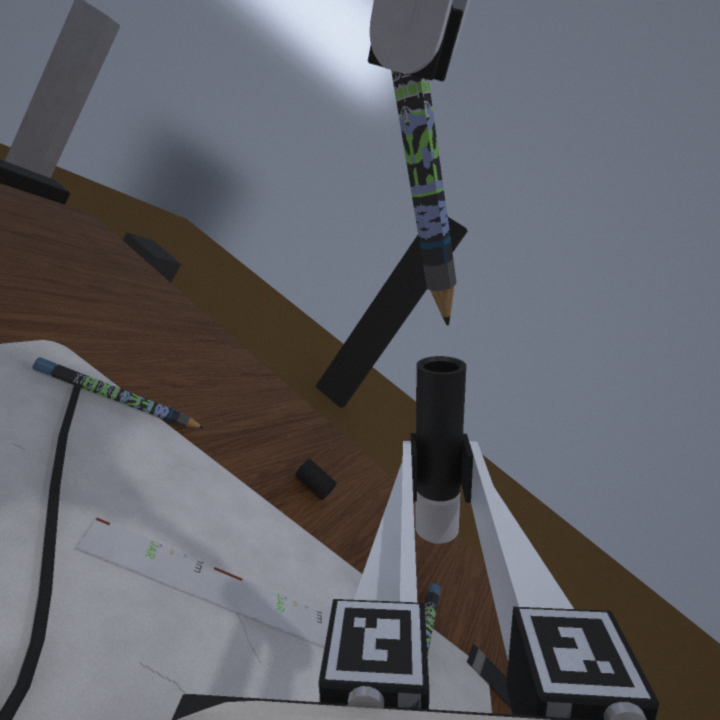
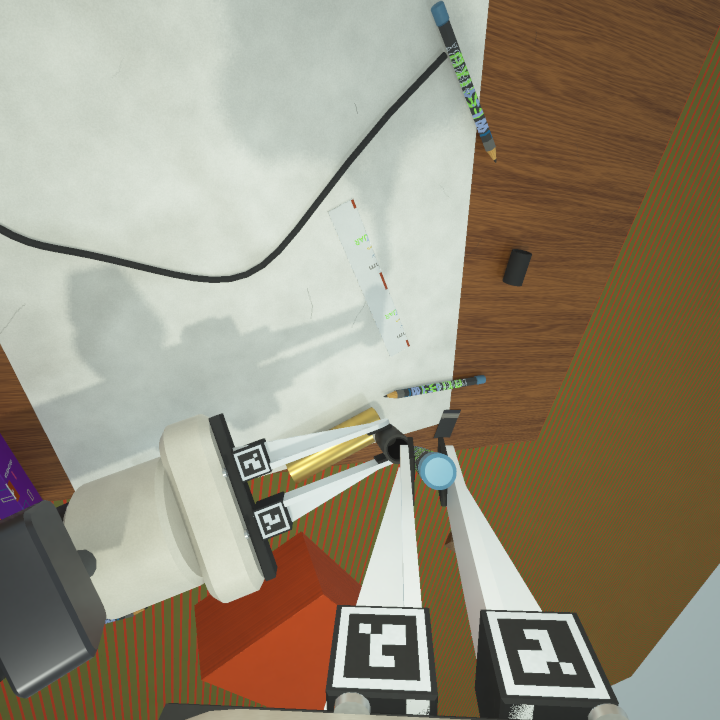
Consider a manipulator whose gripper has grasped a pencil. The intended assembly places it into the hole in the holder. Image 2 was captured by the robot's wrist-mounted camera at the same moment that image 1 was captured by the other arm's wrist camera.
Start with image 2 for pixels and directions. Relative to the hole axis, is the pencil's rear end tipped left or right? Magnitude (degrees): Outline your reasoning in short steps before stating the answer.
Leading end at (414, 453)
50 mm back along its center line: (421, 458)
If it were straight, that would be at (439, 477)
The difference has a component of 17.4 px left
At about 2.65 px/mm, that's 17.4 / 2.65 = 6.6 mm
Its rear end leans asin(6.6 / 50) = 8° that way, so its leading end points right
So: Left, 8°
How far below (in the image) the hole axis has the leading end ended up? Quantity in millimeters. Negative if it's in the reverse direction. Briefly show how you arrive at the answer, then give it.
Leading end at (414, 453), hole at (398, 449)
Gap along the axis ≈ 10.8 mm
Pushed straight in, it lands at (410, 449)
Its miss has a component of 0.3 px toward the bottom of the picture
Scale that way ≈ 1.99 px/mm
Offset = 0.3 / 1.99 = 0.2 mm
So: 0.2
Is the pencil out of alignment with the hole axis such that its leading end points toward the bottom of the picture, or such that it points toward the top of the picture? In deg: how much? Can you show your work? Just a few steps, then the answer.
Leading end at (414, 453)
50 mm back along its center line: (421, 458)
If it were straight, that would be at (439, 477)
The difference has a component of 18.5 px toward the top of the picture
At about 2.69 px/mm, that's 18.5 / 2.69 = 6.9 mm
Its rear end leans asin(6.9 / 50) = 8° that way, so its leading end points toward the bottom of the picture
So: Down, 8°
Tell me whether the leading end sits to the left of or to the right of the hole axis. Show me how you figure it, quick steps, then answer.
Leading end at (414, 453), hole at (398, 449)
Gap along the axis ≈ 10.8 mm
Pushed straight in, it lands at (410, 449)
Its miss has a component of 11.6 px right
Scale that way ≈ 1.96 px/mm
Offset = 11.6 / 1.96 = 5.9 mm
So: Right
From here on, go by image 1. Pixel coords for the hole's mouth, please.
(441, 364)
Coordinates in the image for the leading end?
(447, 325)
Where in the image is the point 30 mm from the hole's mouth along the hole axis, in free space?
(443, 264)
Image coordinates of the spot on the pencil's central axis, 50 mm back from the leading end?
(421, 149)
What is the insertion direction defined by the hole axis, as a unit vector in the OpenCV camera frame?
[0.04, 0.93, 0.35]
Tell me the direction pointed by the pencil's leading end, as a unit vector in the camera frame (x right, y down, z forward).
[0.22, 0.89, 0.40]
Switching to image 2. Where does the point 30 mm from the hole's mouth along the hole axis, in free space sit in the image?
(409, 461)
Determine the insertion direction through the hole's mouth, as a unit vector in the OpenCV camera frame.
[-0.07, 0.02, 1.00]
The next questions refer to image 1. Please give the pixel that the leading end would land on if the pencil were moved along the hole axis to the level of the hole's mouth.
(446, 358)
